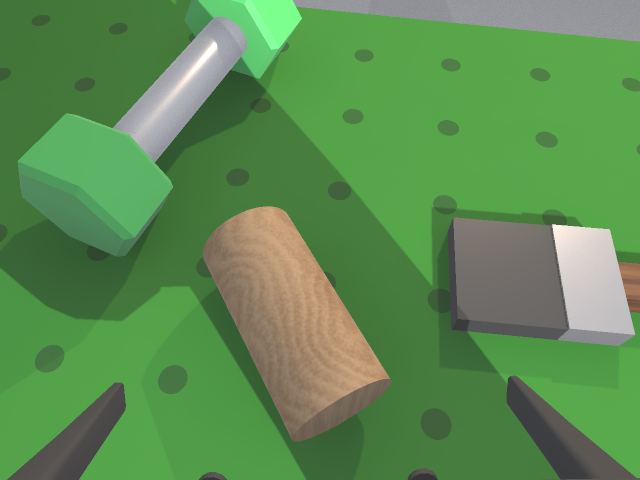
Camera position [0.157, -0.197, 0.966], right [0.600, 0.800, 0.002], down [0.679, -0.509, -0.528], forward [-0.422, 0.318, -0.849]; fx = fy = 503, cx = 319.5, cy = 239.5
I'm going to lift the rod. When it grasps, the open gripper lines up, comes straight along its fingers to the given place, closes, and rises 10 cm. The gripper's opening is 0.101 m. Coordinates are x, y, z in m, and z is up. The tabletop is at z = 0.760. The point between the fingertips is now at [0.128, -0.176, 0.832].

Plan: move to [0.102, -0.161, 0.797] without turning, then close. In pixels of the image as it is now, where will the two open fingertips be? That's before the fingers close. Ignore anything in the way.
[165, 337] and [450, 332]

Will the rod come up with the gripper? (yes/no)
no

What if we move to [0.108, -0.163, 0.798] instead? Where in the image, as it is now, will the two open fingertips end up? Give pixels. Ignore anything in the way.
[167, 351] and [458, 347]

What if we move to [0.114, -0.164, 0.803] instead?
[168, 363] and [472, 358]

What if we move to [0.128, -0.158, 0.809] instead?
[202, 378] and [524, 373]
